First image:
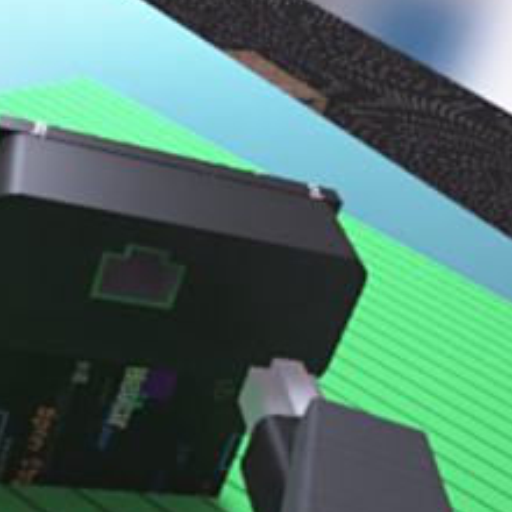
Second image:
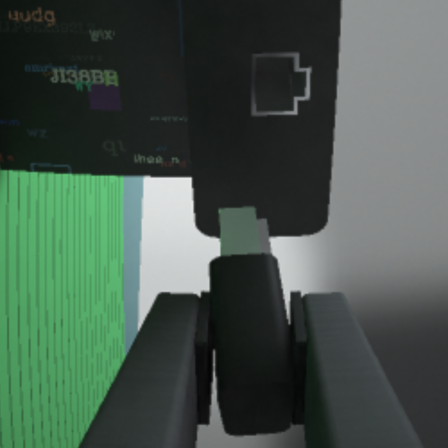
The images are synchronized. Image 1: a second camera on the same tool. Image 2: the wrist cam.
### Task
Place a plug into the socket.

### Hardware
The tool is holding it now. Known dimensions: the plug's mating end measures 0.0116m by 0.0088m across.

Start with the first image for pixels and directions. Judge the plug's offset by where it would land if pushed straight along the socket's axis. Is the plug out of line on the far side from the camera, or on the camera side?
On the far side from the camera, 19 mm.

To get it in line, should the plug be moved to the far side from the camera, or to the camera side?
To the camera side, 19 mm.

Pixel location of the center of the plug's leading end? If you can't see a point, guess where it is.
(276, 386)

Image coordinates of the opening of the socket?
(138, 280)

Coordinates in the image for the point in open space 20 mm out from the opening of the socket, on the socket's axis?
(149, 357)

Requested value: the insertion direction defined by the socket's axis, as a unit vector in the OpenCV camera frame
[-0.27, -0.44, 0.86]

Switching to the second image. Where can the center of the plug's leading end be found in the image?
(237, 228)

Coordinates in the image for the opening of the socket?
(275, 84)

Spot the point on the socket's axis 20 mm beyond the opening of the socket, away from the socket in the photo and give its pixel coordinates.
(281, 148)

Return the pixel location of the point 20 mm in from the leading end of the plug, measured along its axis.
(245, 307)

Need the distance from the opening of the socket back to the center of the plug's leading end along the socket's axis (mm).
13

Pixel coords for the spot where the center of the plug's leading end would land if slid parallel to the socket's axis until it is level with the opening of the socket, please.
(236, 185)

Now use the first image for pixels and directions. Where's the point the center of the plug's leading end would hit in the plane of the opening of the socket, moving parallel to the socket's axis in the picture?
(260, 338)

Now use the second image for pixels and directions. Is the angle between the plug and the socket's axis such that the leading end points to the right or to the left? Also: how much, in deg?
4° left

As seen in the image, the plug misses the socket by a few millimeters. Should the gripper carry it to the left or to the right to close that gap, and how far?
To the right, 8 mm

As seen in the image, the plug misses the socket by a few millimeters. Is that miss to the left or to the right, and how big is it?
To the left, 8 mm
